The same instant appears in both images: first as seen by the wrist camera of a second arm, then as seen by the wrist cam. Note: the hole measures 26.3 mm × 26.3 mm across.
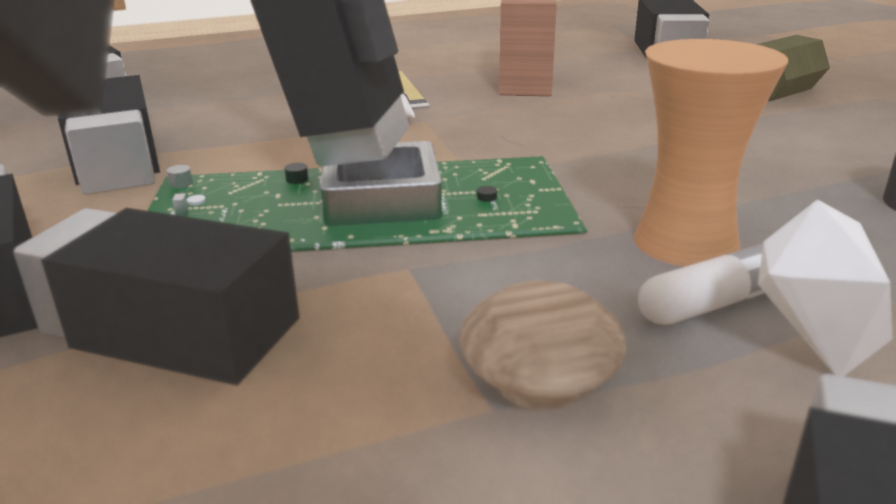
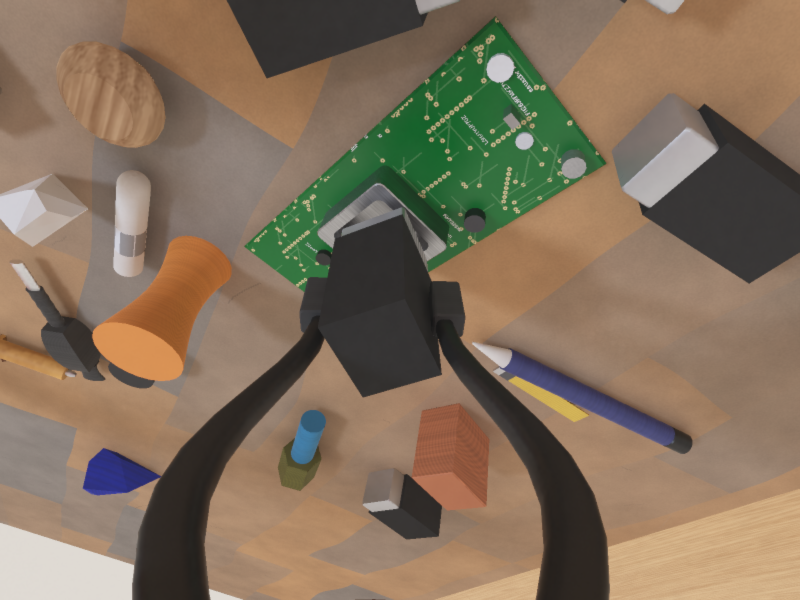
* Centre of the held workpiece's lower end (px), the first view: x=364, y=147
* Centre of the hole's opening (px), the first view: x=379, y=163
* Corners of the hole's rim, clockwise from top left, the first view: x=337, y=150, x=419, y=145, x=425, y=177, x=336, y=182
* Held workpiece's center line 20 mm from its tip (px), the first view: x=344, y=84
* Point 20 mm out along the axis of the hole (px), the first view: x=375, y=99
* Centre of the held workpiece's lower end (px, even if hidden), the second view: x=385, y=244
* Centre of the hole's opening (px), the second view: x=380, y=241
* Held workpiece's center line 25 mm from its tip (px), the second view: x=384, y=284
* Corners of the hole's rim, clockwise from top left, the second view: x=330, y=235, x=379, y=197, x=431, y=246, x=381, y=278
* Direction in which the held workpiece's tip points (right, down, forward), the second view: [-0.01, -0.59, 0.81]
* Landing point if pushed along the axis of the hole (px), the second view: x=388, y=234
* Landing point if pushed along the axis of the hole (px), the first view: x=365, y=164
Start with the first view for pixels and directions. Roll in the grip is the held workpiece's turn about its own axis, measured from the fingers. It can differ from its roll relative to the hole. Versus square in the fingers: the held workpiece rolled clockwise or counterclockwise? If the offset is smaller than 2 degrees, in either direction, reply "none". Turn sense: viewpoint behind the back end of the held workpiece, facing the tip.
Counterclockwise
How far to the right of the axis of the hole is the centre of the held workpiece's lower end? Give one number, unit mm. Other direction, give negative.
-4.3
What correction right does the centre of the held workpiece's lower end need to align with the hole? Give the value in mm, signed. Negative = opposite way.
4.3
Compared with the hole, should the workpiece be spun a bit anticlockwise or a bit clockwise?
anticlockwise
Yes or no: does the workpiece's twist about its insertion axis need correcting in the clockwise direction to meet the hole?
No
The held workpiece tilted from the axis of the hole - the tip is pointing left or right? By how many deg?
13 degrees right
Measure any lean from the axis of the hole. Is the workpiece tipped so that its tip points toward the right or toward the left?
Its tip points toward the right.
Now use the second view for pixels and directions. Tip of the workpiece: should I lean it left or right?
Right.
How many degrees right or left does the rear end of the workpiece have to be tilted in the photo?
7° left.
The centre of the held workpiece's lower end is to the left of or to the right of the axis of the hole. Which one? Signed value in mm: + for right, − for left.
1.9
